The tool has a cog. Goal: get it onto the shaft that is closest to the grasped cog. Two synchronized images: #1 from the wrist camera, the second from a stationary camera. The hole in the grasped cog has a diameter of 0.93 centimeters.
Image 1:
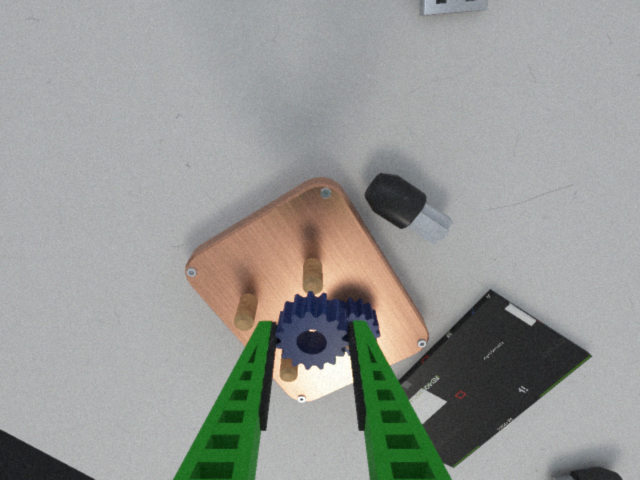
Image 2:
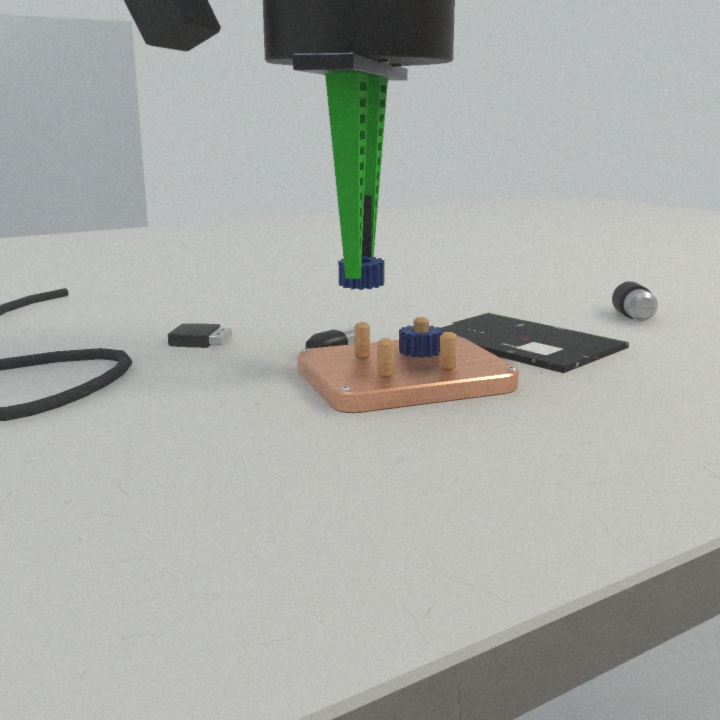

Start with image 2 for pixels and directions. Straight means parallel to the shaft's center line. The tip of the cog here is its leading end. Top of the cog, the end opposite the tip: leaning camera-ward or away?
Camera-ward
